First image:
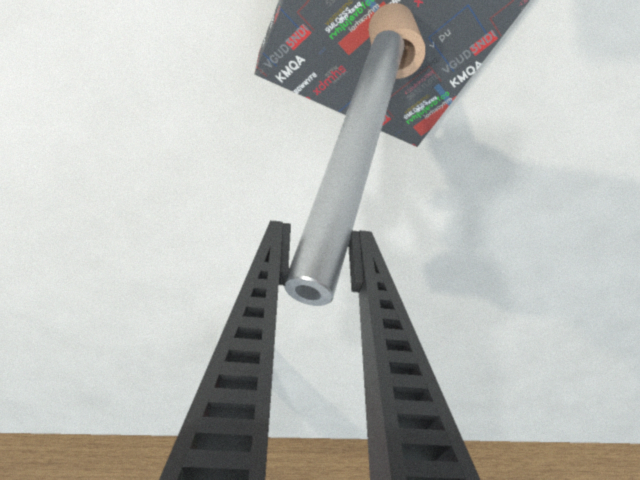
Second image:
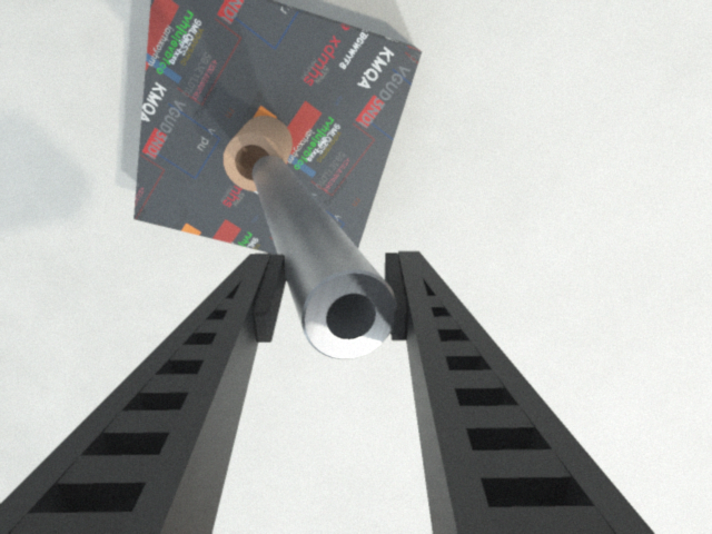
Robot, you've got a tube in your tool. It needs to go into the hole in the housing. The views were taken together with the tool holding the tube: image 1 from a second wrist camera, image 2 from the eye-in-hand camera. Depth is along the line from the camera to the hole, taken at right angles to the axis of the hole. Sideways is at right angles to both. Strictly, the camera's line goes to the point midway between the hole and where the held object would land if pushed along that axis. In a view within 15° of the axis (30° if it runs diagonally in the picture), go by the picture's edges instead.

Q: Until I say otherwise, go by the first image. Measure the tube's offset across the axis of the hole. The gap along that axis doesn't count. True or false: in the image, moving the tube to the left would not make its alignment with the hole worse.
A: False

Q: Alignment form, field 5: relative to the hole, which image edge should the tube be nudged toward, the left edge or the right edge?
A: Right edge

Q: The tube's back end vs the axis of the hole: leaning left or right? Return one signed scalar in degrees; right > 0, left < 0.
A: -16

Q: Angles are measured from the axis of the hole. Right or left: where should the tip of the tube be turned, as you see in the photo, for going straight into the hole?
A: left

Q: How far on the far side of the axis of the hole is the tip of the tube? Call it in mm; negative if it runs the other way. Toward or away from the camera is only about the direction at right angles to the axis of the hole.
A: -6.8

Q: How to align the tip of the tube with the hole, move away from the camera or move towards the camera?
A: away

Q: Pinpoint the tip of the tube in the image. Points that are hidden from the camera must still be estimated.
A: (388, 45)

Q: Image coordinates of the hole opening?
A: (399, 54)

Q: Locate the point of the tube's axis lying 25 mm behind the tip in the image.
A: (378, 76)

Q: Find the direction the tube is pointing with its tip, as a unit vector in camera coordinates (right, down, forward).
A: [0.26, -0.77, 0.59]

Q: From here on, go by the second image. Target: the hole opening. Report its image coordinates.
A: (253, 163)

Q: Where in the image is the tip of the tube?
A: (270, 174)

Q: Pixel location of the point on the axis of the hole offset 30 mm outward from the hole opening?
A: (237, 188)

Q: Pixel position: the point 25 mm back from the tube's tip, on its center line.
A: (277, 185)

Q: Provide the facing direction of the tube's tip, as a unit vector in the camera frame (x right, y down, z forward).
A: [-0.24, -0.33, 0.91]

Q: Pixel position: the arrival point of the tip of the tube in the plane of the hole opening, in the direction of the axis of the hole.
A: (271, 172)

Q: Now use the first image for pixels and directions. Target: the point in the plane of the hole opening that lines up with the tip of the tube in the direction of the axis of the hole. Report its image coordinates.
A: (387, 43)

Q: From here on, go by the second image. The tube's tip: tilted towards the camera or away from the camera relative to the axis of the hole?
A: away

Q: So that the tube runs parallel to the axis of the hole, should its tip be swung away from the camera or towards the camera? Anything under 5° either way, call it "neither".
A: towards
